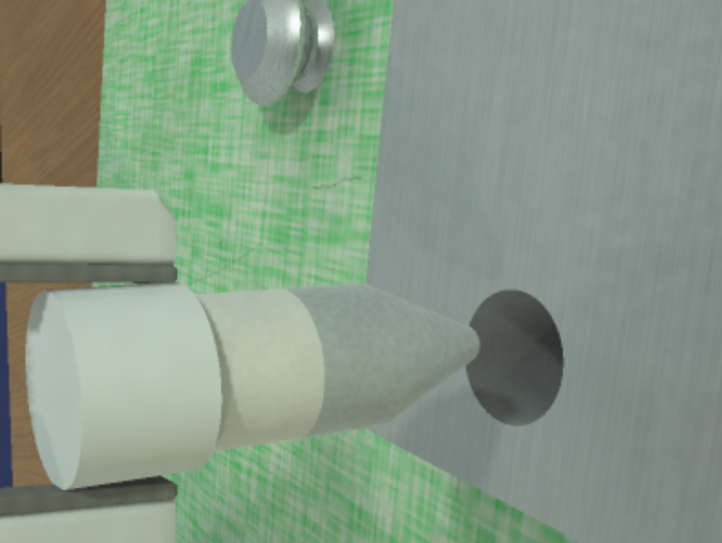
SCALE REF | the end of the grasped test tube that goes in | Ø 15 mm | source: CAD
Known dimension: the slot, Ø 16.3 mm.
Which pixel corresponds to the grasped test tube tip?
[467, 343]

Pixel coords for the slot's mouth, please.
[510, 357]

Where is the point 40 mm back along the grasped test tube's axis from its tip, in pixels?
[125, 381]

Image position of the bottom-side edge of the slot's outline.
[514, 425]

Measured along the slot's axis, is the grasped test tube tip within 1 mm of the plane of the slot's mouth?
no

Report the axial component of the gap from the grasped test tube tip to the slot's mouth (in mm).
11.3 mm

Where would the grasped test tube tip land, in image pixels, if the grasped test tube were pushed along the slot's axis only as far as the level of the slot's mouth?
[547, 341]

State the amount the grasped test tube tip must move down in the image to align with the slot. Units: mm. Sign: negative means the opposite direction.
1.8

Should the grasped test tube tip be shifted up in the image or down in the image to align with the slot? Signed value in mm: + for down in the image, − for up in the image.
1.8

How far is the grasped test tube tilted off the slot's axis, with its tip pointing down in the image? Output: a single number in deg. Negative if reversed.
-4

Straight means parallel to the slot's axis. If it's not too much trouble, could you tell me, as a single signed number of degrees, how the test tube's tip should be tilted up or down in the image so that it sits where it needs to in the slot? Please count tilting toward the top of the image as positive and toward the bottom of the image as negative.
-4°

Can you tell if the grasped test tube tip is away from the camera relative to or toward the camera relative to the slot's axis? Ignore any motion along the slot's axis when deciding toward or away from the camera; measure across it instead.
toward

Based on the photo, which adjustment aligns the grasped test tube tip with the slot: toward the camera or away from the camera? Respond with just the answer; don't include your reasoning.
away
